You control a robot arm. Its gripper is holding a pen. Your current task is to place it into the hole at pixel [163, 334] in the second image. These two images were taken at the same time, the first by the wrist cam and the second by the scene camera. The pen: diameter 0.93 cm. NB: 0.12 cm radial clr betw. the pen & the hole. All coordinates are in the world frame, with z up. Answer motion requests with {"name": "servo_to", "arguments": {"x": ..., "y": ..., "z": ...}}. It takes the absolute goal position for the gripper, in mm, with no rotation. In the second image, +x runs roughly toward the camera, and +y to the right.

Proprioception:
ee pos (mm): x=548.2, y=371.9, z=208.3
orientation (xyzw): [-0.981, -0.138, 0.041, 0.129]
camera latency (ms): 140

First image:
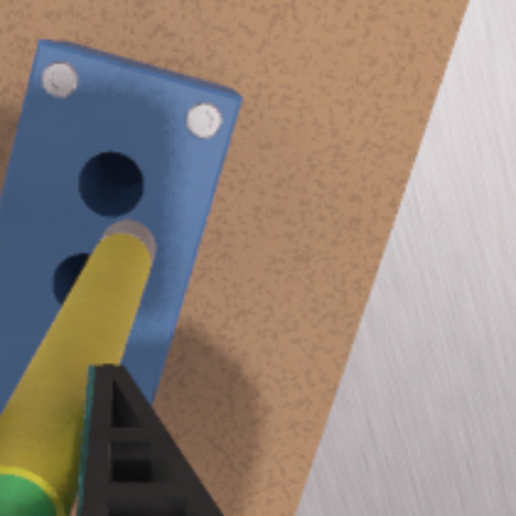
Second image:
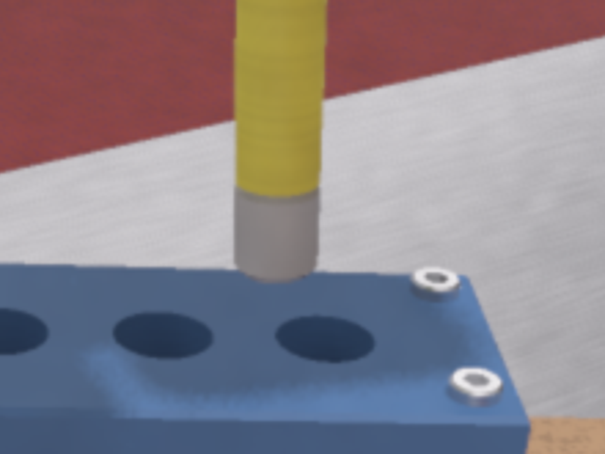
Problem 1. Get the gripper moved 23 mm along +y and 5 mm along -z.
{"name": "servo_to", "arguments": {"x": 548.2, "y": 394.9, "z": 203.3}}

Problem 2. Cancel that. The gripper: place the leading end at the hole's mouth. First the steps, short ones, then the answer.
Now at x=548.2, y=371.9, z=208.3
Move by x=-5.9, y=-11.5, z=-11.5
x: 548.2 - 5.9 = 542.3
y: 371.9 - 11.5 = 360.4
z: 208.3 - 11.5 = 196.8
So: {"name": "servo_to", "arguments": {"x": 542.3, "y": 360.4, "z": 196.8}}
